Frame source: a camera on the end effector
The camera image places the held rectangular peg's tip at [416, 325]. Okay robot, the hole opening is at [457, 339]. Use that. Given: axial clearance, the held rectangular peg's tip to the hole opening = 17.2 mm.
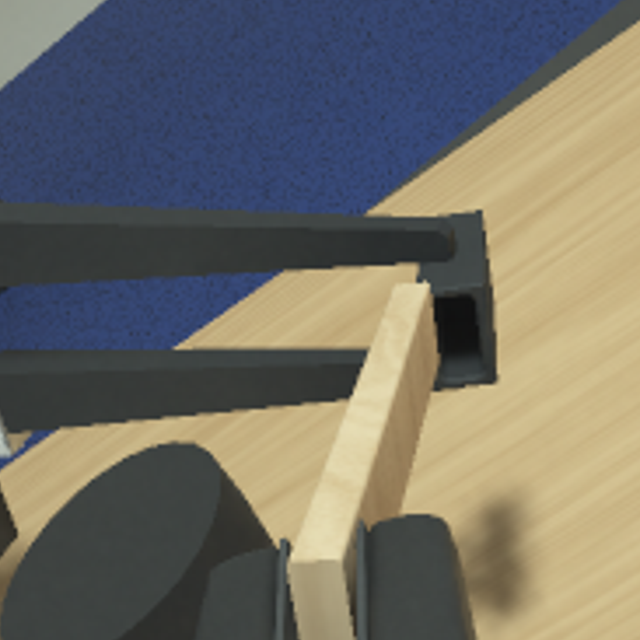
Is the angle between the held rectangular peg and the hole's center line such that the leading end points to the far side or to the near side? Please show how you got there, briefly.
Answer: If it were straight, the held rectangular peg would be seen about 27° from end-on
It's seen about 22° from end-on
Its rear end leans 27 - 22 = 5° to the near side, so its leading end points to the far side
So: Far side
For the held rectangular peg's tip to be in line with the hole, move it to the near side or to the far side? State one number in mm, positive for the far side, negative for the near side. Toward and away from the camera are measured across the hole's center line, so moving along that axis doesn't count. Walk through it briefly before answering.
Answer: Leading end at [416, 325], hole at [457, 339]
Gap along the axis ≈ 17.2 mm
Pushed straight in, it lands at [420, 271]
Its miss has a component of 66.4 px to the near side
Scale that way ≈ 6.06 px/mm
Offset = 66.4 / 6.06 = 11.0 mm
So: +11.0
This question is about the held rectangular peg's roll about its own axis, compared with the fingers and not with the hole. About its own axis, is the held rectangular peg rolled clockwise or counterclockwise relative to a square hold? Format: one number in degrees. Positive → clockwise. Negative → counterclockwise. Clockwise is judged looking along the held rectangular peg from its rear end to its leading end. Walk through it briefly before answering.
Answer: Across its leading end, its midline runs from [398, 326] to [434, 324]
Square in the fingers, that would run from [399, 329] to [434, 321]
So it's rolled about 9° clockwise
So: +9
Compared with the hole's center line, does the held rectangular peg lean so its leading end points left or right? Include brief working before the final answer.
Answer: Leading end at [416, 325]
50 mm back along its center line: [361, 499]
If it were straight, that would be at [401, 544]
The difference has a component of 40.8 px left
At about 9.63 px/mm, that's 40.8 / 9.63 = 4.2 mm
Its rear end leans asin(4.2 / 50) = 5° that way, so its leading end points right
So: Right
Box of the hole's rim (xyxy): [429, 295, 485, 381]
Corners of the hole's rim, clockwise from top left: [429, 301], [473, 295], [485, 376], [442, 381]
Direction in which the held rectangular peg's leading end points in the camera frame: [0.17, -0.46, 0.87]
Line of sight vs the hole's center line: 28°
